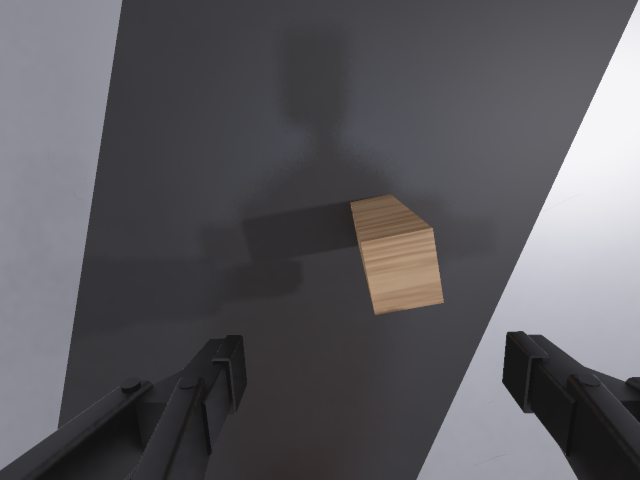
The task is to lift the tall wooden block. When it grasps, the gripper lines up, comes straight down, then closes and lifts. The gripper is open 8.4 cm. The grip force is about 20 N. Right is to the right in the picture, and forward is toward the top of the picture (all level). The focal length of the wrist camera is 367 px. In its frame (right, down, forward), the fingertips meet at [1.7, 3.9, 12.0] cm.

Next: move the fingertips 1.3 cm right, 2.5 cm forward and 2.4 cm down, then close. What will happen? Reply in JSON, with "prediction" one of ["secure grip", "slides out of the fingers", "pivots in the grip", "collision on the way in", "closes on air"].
{"prediction": "closes on air"}

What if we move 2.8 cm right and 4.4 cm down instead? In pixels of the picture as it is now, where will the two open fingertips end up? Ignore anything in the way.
[330, 306] and [524, 303]

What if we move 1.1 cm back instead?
[247, 389] and [499, 388]

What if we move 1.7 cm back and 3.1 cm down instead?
[264, 354] and [465, 352]
